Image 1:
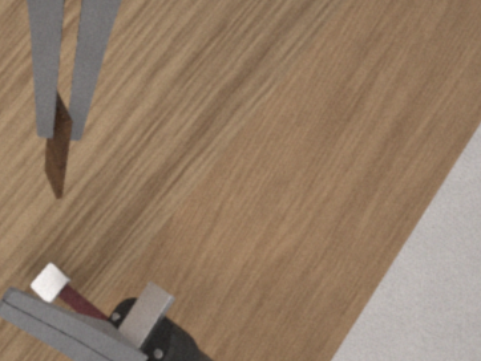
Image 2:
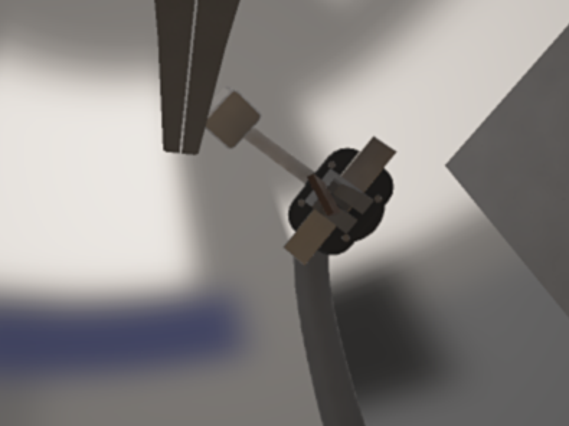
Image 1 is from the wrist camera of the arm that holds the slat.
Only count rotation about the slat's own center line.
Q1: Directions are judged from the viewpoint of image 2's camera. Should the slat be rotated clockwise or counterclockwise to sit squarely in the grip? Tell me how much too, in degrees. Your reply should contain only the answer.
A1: 25° counterclockwise

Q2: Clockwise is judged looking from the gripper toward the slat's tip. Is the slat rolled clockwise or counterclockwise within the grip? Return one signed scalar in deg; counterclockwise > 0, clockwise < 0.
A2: 25
